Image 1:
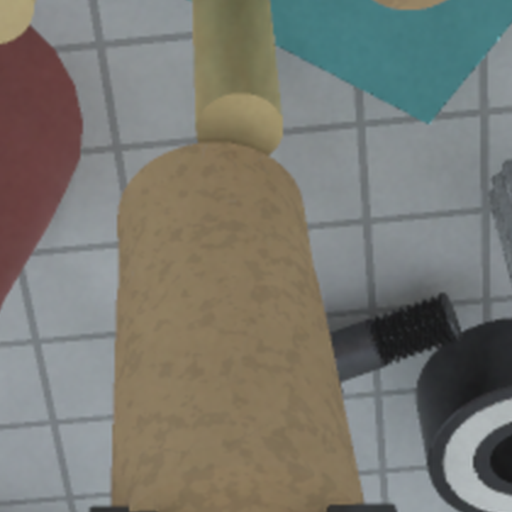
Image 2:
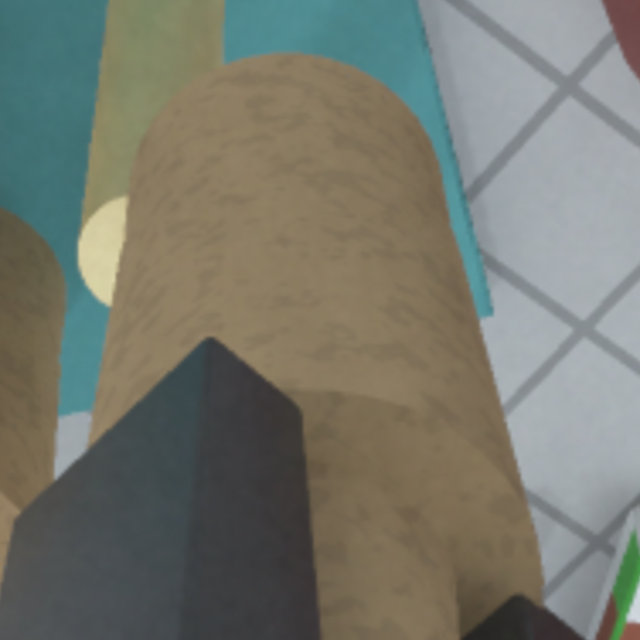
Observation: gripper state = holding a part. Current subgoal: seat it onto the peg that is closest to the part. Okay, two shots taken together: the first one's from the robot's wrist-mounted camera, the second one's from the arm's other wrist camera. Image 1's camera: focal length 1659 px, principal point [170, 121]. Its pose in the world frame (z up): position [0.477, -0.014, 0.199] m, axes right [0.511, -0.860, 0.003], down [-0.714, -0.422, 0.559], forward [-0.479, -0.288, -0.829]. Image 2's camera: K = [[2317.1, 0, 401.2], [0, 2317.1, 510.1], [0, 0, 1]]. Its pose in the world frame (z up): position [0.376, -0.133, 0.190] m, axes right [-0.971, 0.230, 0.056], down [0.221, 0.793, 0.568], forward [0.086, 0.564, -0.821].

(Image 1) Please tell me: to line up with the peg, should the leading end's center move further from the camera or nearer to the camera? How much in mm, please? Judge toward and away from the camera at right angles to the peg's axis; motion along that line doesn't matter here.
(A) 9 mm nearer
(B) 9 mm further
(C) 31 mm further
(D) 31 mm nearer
A
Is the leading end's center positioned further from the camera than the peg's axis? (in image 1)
yes
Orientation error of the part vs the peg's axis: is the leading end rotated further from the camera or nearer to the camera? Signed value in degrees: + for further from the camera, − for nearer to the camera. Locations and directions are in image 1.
-2
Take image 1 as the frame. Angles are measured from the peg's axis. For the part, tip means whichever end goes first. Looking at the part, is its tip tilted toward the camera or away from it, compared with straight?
toward
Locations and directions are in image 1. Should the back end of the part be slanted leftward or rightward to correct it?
It should be slanted leftward.
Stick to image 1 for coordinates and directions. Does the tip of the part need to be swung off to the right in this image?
Yes.
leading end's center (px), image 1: [210, 214]
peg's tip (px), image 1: [239, 130]
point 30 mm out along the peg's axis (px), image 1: [252, 329]
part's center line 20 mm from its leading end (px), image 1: [222, 352]
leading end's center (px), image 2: [286, 201]
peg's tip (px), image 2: [149, 256]
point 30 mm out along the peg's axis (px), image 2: [129, 535]
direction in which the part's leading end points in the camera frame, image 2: [-0.06, -0.52, 0.85]
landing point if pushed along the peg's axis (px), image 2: [286, 188]
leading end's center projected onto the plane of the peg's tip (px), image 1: [210, 204]
